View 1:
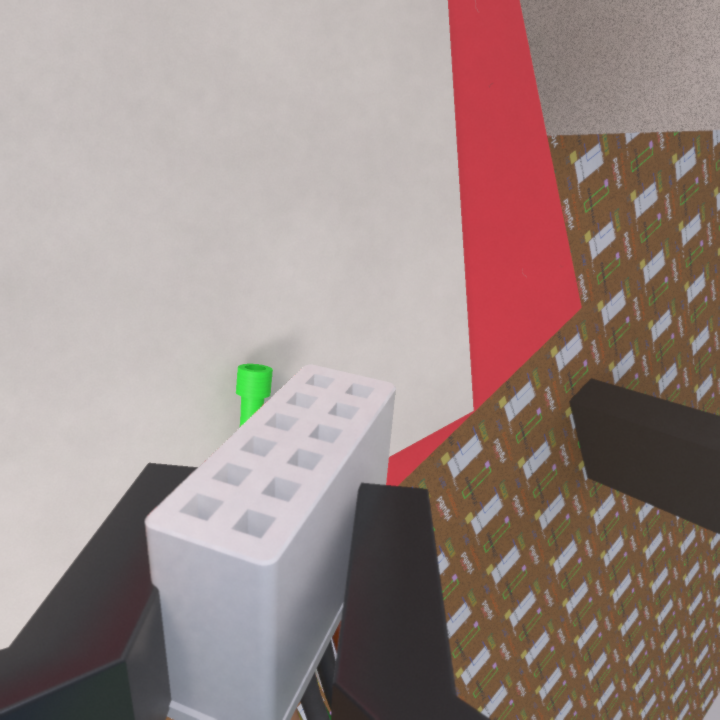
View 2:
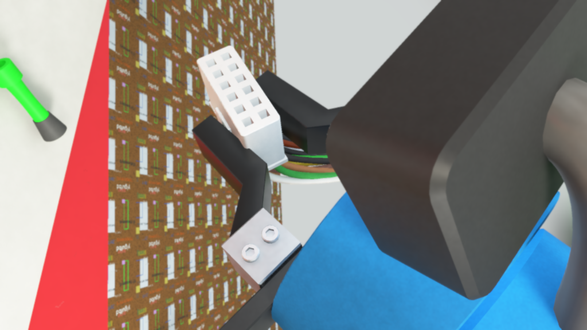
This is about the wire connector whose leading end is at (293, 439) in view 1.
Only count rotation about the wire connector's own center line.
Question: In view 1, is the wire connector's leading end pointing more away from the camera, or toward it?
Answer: Toward
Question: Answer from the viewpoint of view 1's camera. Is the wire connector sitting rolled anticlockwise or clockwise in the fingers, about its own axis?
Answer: Clockwise
